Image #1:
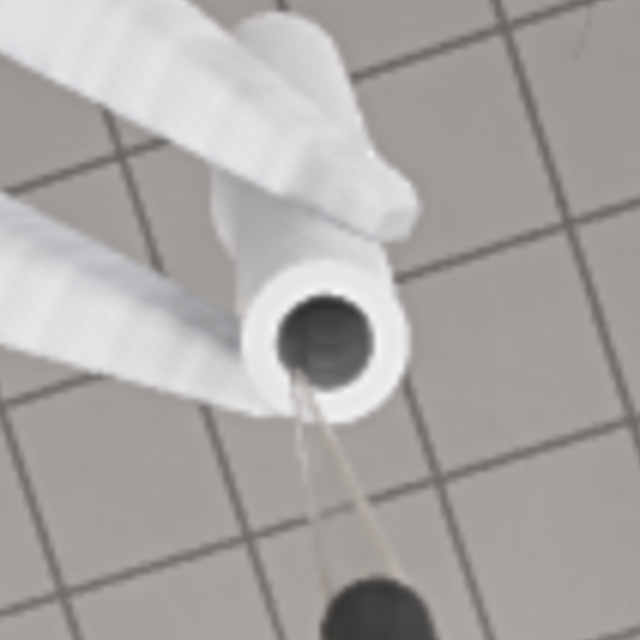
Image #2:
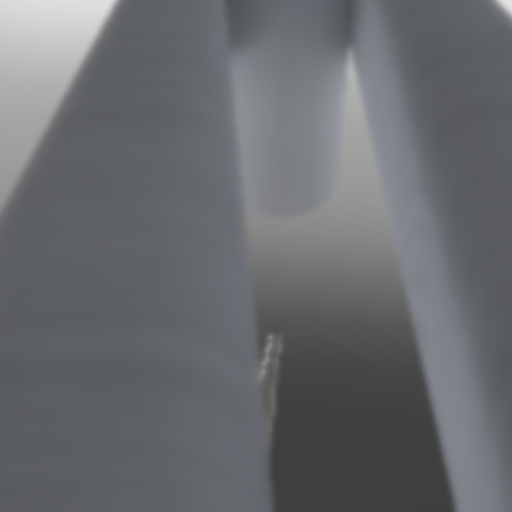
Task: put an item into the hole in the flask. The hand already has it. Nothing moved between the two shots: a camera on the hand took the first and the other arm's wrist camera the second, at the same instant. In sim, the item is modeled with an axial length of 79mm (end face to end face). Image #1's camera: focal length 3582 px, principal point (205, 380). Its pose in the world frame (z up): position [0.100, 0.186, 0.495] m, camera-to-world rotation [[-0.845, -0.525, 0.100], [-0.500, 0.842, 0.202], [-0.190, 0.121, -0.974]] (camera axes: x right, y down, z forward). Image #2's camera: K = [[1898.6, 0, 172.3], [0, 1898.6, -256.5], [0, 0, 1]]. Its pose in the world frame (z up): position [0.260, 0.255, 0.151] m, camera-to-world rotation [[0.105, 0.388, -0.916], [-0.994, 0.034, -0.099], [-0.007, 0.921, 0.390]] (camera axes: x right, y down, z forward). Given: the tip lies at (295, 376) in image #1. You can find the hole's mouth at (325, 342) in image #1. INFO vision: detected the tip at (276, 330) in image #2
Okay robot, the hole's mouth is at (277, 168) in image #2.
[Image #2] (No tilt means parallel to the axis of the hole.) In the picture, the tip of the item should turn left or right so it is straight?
left
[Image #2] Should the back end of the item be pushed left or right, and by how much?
Right, 5°
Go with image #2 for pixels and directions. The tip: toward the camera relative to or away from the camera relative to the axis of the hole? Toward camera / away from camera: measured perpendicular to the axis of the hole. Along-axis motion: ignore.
toward
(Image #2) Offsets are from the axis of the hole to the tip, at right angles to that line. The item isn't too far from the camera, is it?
No, it isn't.
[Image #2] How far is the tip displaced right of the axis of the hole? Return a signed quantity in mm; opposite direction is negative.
+0.5
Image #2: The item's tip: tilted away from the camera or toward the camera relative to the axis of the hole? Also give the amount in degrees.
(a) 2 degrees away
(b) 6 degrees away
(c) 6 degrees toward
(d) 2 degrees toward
c
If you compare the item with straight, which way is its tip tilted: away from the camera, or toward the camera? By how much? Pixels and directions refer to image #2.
Toward the camera, 6 degrees
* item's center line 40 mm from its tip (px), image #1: (368, 604)
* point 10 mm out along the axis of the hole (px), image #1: (330, 371)
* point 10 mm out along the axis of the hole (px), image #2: (274, 242)
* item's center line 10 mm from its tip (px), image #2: (265, 386)
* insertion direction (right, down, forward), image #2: [0.00, -0.82, -0.57]
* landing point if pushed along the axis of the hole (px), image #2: (281, 193)
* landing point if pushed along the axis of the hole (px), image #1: (288, 321)
